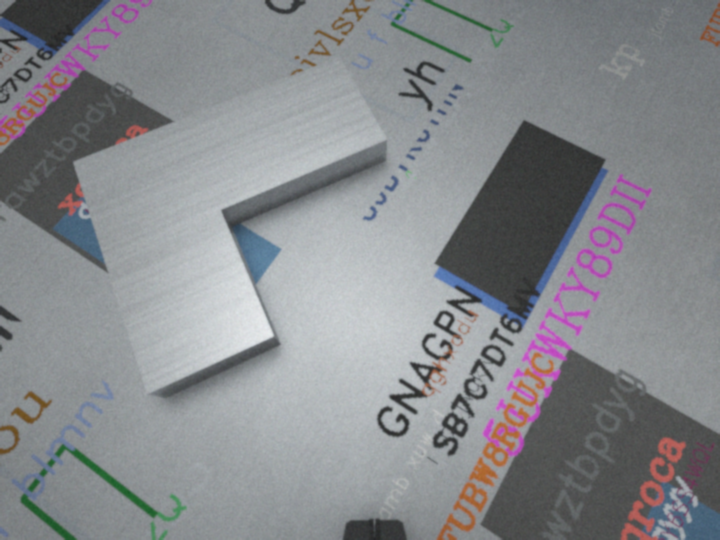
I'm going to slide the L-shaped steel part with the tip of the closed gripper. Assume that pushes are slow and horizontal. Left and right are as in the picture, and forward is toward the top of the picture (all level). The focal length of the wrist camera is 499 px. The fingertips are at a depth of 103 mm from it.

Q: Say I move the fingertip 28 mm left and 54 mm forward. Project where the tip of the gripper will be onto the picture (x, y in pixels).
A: (258, 282)

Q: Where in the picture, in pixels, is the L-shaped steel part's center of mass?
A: (223, 202)

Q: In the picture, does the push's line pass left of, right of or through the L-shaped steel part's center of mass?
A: Through it

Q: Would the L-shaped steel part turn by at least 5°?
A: No.

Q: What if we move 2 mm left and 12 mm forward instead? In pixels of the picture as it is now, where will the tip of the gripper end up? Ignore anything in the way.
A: (362, 465)
